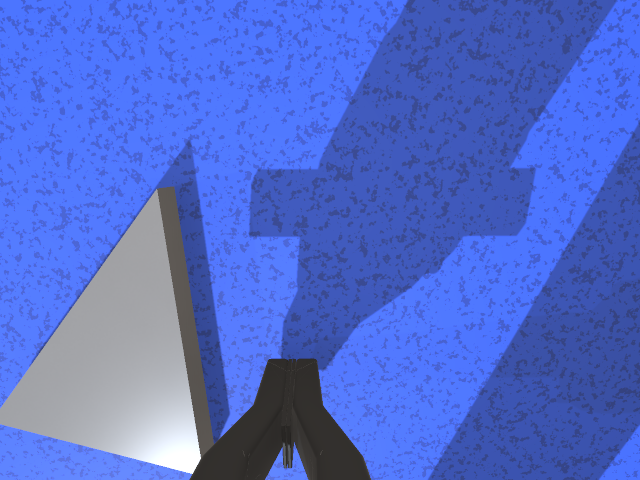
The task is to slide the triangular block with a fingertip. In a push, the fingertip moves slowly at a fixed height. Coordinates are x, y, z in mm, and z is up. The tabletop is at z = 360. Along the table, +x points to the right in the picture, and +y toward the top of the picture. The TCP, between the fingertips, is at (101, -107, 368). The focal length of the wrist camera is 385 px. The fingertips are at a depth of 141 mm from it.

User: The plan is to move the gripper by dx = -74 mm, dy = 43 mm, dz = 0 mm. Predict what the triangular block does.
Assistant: It slides, and turns counterclockwise by about 40° (seen from above).

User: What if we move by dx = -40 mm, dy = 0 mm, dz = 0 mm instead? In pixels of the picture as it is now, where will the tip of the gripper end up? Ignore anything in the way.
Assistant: (184, 378)

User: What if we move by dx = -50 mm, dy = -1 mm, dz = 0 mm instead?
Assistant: (157, 380)
